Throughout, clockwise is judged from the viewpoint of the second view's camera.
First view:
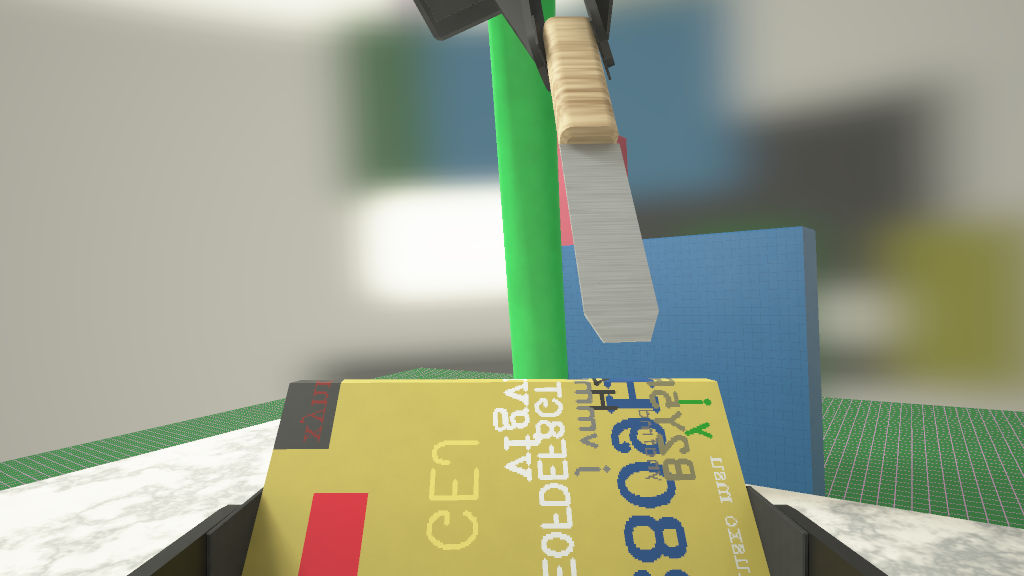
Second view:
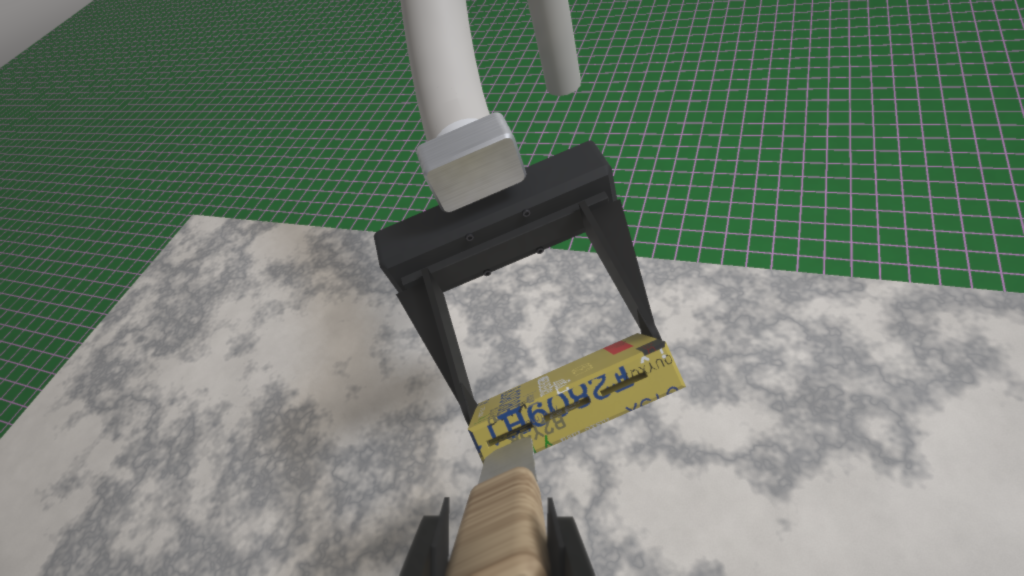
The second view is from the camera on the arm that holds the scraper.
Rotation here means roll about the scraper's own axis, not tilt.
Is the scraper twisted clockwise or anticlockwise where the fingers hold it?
Anticlockwise
